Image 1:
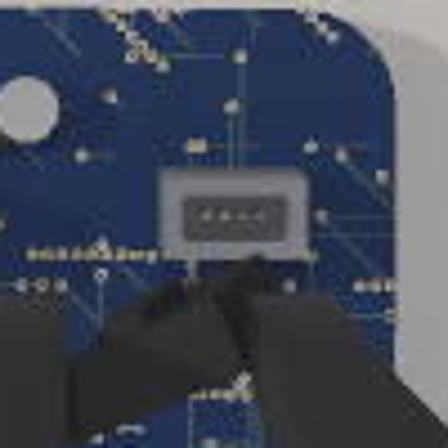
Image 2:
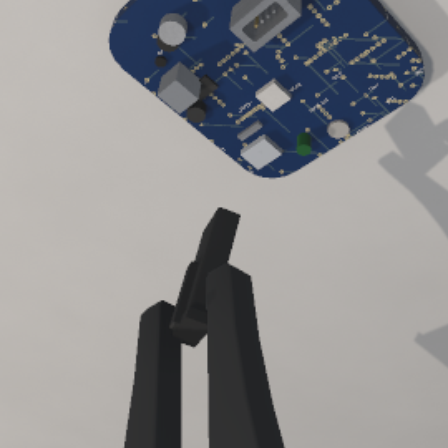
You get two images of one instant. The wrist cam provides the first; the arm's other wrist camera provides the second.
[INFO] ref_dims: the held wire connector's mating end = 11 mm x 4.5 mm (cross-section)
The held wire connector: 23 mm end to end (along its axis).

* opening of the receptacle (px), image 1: (234, 218)
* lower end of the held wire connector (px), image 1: (208, 307)
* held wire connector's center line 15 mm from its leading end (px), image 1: (168, 347)
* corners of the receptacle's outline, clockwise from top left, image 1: (182, 195), (288, 195), (287, 242), (181, 241)
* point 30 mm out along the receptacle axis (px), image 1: (259, 255)
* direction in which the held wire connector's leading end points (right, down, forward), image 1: [0.26, -0.05, 0.96]
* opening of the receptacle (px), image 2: (264, 22)
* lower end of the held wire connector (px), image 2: (221, 222)
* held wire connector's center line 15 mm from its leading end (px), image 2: (202, 291)
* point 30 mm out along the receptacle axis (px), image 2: (259, 95)
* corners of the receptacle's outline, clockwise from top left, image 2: (240, 29), (275, 0), (289, 15), (254, 42)
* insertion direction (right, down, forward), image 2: [0.10, -0.74, 0.66]
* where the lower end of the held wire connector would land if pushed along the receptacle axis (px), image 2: (242, 36)
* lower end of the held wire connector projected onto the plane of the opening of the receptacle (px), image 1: (171, 210)
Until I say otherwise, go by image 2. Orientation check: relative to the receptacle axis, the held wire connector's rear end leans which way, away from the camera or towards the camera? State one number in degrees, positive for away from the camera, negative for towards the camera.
11
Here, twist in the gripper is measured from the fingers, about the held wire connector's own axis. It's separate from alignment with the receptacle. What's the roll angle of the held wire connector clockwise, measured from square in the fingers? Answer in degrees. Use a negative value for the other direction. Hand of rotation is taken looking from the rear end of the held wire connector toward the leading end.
-26
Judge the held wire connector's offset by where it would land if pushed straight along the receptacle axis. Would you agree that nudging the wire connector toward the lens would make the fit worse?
No
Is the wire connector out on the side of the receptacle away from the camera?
Yes
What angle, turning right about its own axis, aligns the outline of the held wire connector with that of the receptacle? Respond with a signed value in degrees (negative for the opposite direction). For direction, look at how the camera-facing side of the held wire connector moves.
26
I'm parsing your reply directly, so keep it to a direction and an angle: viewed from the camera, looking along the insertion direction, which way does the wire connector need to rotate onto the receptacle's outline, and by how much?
clockwise 26°
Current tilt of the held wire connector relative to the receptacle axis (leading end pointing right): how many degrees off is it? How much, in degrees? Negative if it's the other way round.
8
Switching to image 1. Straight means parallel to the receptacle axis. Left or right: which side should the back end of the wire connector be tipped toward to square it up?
Right
